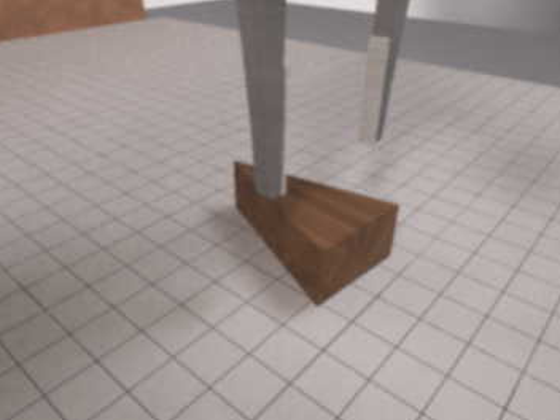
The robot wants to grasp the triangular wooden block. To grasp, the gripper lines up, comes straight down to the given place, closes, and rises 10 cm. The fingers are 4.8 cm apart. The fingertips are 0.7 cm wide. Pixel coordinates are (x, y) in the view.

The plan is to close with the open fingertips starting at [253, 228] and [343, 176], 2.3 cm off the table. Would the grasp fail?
Yes
